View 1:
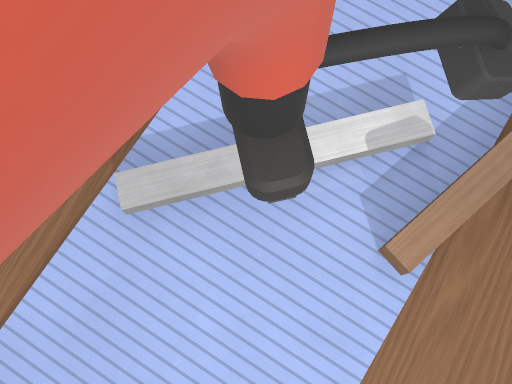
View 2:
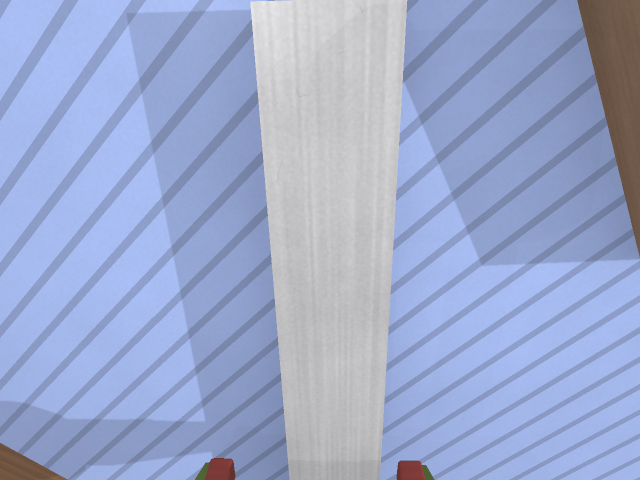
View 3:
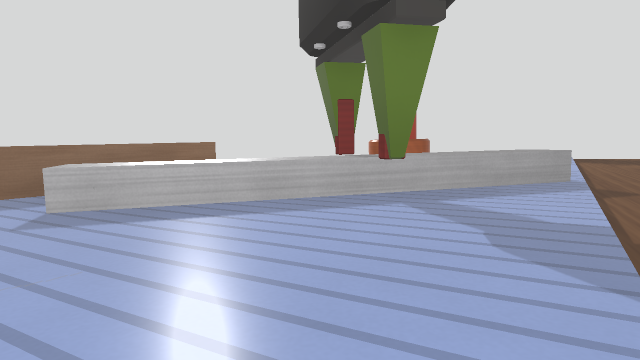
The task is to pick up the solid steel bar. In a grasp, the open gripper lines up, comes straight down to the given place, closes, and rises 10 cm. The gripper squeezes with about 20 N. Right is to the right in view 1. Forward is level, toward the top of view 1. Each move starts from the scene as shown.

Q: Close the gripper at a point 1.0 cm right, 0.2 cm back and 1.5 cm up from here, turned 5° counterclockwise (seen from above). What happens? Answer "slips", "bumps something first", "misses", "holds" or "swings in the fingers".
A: misses

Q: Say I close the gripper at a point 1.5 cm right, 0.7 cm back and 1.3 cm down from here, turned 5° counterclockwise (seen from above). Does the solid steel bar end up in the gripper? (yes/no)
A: yes

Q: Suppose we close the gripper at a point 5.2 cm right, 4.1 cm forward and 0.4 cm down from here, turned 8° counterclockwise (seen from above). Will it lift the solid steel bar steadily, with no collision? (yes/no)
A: no

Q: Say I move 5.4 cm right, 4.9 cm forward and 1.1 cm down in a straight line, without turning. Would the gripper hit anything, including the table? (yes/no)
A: yes

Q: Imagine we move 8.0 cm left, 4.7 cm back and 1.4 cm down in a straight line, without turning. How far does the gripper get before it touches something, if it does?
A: About 5.4 cm

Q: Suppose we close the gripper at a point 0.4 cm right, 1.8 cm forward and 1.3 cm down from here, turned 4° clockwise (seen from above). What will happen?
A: A finger hits the solid steel bar on the way in.
